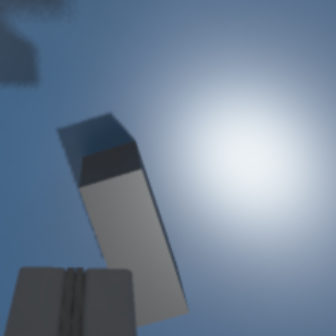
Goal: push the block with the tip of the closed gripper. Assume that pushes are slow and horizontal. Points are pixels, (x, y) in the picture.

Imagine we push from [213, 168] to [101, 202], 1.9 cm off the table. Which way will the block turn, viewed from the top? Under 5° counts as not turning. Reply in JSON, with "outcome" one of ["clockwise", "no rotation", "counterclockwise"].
{"outcome": "counterclockwise"}

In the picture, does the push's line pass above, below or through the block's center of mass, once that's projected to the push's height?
Above it

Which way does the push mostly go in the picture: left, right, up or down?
left
